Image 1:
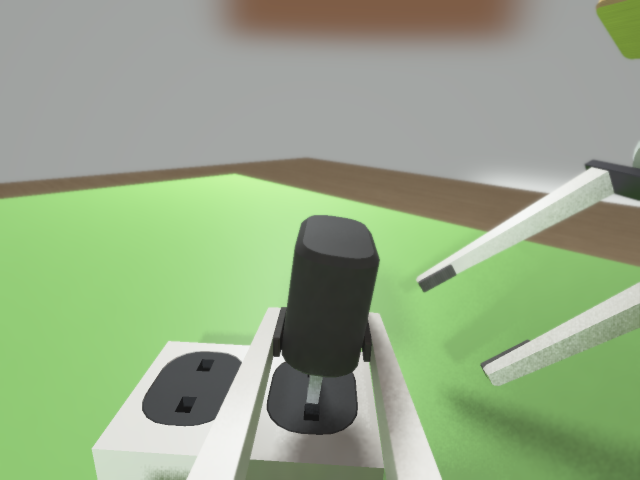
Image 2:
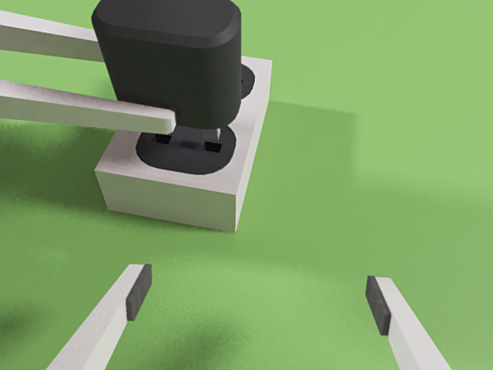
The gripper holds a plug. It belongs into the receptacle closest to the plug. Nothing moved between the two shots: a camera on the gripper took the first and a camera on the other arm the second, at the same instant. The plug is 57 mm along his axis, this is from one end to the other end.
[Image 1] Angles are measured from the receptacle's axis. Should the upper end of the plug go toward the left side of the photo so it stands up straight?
Yes
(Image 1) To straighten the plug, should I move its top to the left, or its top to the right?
Top to the left
